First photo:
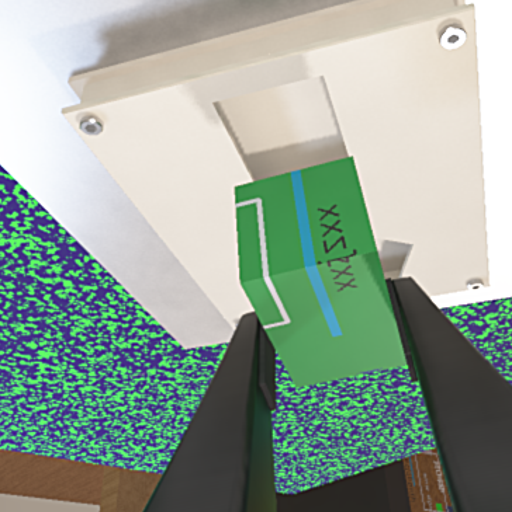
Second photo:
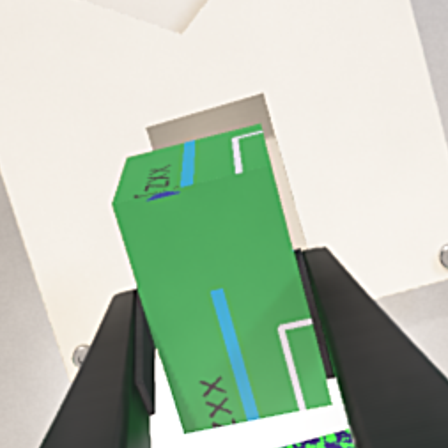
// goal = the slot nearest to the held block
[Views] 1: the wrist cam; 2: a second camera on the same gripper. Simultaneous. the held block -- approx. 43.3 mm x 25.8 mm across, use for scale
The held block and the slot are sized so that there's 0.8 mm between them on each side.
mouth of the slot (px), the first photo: (291, 148)
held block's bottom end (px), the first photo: (315, 234)
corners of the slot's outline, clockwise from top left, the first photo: (212, 102), (323, 75), (358, 187), (266, 206)
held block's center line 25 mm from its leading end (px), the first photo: (331, 326)
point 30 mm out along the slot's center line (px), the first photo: (299, 245)
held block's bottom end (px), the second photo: (222, 245)
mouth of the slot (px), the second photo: (231, 204)
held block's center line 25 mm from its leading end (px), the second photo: (225, 306)
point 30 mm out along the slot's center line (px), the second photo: (243, 241)
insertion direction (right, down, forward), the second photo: [0.03, -0.14, 0.99]
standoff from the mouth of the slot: 28.0 mm
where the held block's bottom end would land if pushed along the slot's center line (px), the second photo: (214, 210)
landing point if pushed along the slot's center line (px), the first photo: (306, 144)
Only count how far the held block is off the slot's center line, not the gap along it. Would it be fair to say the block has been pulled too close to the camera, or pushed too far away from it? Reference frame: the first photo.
pulled
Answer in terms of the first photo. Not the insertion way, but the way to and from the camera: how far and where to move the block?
1.0 mm farther from the camera
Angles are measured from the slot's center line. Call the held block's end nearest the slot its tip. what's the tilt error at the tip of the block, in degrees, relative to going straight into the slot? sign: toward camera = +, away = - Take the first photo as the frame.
-7°
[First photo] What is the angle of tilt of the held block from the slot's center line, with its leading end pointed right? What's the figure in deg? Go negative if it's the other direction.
-3
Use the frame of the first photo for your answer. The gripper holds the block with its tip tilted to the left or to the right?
The tip is tilted to the left.
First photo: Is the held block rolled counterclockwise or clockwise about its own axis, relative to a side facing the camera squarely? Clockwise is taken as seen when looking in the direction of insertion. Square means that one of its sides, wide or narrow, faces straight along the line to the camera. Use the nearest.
counterclockwise
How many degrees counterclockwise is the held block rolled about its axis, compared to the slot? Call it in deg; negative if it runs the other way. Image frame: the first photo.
-1
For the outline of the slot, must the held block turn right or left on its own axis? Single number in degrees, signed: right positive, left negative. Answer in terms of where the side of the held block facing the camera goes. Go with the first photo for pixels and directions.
-1
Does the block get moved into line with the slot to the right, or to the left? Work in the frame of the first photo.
left
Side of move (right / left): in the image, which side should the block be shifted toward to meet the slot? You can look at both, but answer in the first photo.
Left
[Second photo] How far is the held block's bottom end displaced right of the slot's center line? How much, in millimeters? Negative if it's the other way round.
-3.9
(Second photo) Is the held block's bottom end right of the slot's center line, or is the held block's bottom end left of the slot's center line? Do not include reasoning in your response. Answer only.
left
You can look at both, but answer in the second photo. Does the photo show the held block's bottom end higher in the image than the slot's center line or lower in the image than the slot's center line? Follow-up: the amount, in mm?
lower, 1.4 mm
